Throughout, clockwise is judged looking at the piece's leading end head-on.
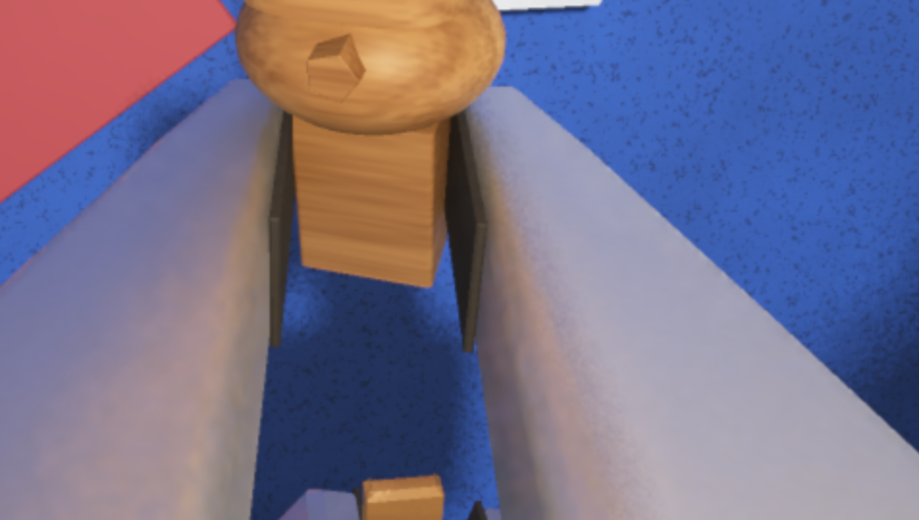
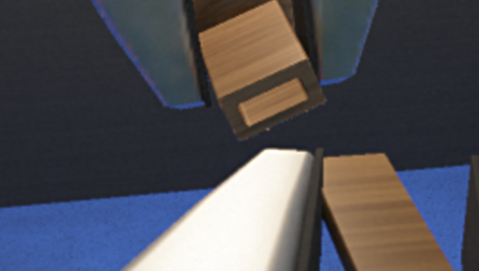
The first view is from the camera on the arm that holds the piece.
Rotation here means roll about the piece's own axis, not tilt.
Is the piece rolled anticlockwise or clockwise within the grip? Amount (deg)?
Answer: 15.4° anticlockwise
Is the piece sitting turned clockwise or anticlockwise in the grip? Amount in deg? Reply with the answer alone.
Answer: 15.4° anticlockwise
